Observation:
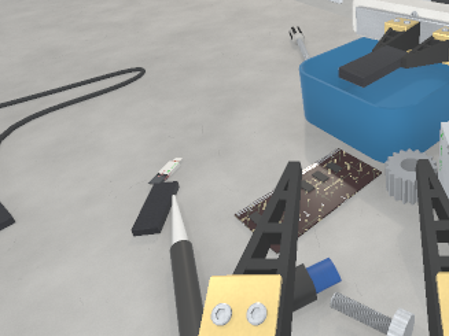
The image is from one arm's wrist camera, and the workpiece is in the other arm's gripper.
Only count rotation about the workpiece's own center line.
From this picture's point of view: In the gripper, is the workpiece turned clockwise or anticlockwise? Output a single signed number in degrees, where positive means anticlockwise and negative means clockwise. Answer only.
-5
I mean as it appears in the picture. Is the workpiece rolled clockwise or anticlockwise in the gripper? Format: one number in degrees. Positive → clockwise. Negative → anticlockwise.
5
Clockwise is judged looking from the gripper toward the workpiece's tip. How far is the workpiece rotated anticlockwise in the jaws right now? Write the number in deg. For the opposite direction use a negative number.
5
